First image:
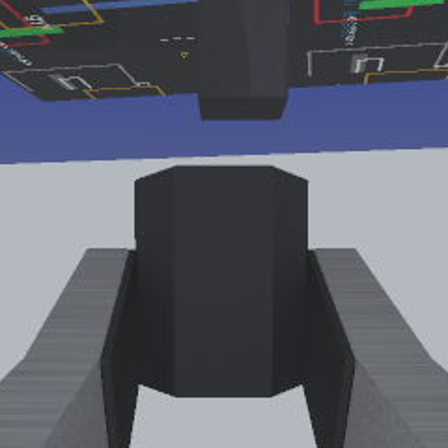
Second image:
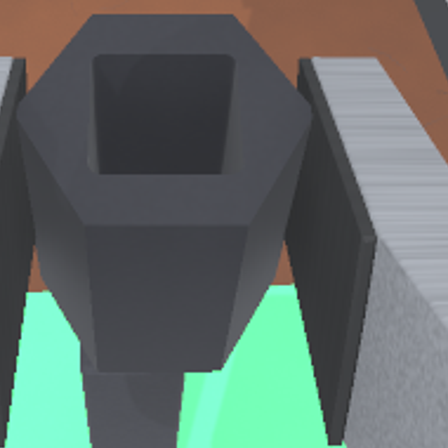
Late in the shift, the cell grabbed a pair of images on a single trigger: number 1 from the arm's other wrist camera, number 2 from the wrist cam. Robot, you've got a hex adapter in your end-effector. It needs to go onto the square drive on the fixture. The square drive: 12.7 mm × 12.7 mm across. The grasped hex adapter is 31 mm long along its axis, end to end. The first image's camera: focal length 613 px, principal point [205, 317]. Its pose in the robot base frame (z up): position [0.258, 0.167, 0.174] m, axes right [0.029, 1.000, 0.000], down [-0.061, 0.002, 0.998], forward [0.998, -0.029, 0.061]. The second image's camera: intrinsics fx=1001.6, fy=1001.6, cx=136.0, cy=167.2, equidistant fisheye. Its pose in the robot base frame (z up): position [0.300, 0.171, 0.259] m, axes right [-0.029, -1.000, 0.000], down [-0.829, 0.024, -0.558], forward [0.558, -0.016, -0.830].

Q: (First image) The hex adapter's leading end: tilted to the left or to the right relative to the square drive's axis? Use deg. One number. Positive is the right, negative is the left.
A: 0
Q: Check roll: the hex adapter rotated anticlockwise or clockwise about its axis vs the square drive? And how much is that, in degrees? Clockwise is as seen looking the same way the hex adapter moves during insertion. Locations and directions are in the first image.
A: Clockwise, 2°
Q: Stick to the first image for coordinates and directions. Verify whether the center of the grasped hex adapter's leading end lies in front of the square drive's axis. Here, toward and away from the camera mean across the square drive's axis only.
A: No
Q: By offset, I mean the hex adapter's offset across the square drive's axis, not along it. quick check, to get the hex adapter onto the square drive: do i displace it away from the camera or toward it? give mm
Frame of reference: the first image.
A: toward the camera, 1 mm
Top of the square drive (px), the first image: [241, 109]
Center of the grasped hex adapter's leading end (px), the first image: [221, 179]
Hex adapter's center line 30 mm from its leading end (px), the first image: [221, 374]
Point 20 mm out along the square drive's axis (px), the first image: [241, 243]
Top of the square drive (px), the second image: [132, 325]
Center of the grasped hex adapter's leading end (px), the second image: [158, 279]
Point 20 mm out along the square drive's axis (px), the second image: [131, 244]
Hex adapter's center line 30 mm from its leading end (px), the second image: [164, 120]
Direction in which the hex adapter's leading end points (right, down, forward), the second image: [0.00, 0.56, 0.83]
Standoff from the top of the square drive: 10 mm
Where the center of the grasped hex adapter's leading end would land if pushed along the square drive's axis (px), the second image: [156, 317]
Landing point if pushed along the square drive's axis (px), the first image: [221, 111]
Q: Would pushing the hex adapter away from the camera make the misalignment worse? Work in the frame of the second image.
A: Yes
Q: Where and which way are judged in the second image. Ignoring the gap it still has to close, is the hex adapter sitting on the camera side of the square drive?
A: No
